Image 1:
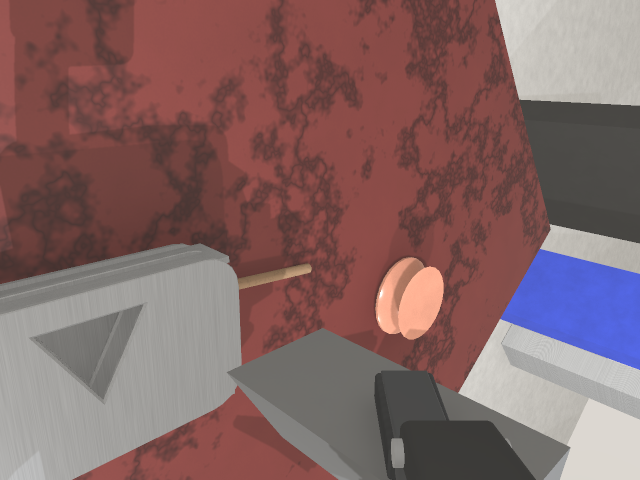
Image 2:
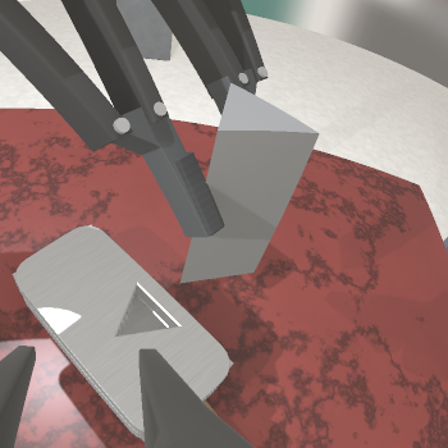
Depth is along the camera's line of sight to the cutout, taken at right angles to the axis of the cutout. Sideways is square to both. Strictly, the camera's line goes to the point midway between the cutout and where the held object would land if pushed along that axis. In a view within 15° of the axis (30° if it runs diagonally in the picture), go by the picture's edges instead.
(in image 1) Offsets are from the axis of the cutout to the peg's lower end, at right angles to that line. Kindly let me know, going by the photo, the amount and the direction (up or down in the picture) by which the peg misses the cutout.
Up, 29.2 mm

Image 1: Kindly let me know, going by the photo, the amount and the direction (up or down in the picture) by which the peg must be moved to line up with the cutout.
Down, 29.2 mm

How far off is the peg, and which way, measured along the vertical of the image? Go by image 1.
29.2 mm toward the top

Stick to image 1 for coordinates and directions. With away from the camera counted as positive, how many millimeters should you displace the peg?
-6.2 mm

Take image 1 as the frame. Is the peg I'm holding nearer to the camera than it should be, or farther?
It's farther than it should be.
